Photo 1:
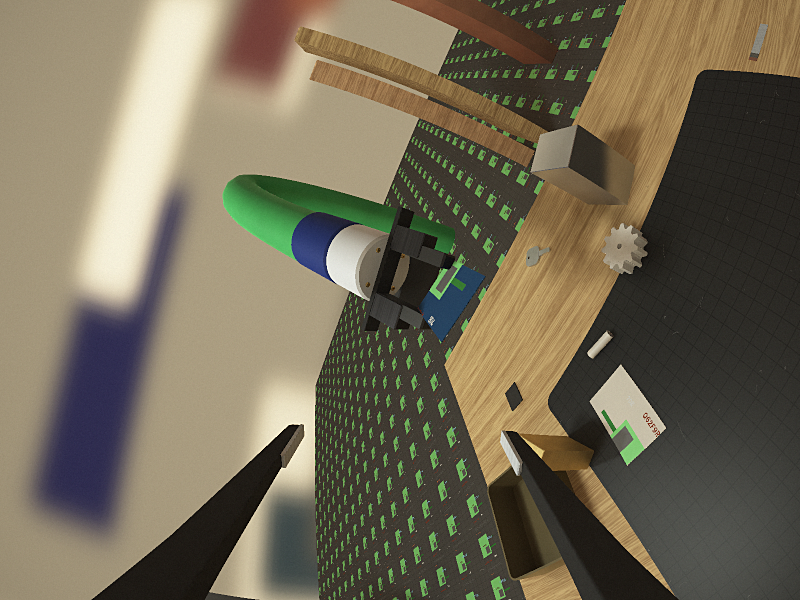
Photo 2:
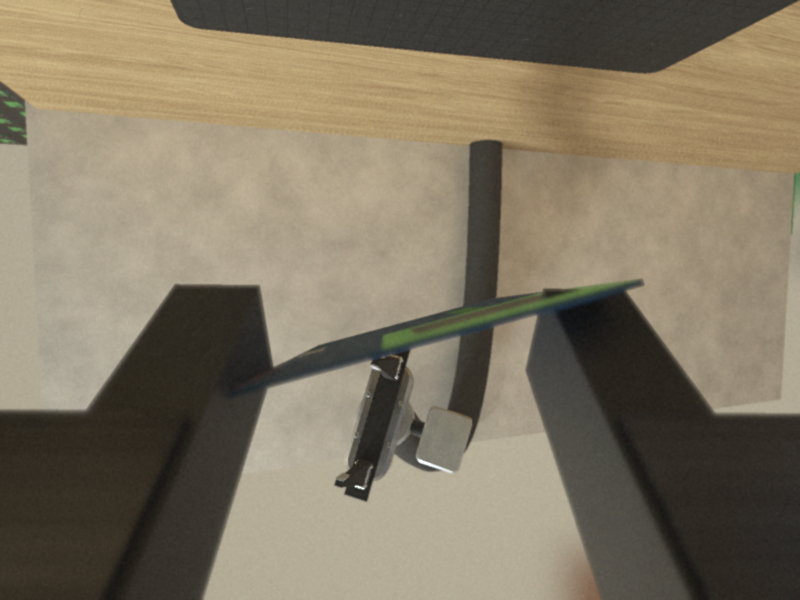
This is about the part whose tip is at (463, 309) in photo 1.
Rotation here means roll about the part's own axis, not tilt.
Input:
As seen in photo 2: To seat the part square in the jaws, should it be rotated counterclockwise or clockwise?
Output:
clockwise
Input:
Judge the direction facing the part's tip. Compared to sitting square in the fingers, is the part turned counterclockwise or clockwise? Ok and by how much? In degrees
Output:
16° clockwise
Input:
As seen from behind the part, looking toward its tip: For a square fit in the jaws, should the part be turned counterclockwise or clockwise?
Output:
clockwise
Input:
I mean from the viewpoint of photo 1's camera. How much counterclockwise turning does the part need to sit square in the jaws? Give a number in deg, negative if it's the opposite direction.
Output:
16
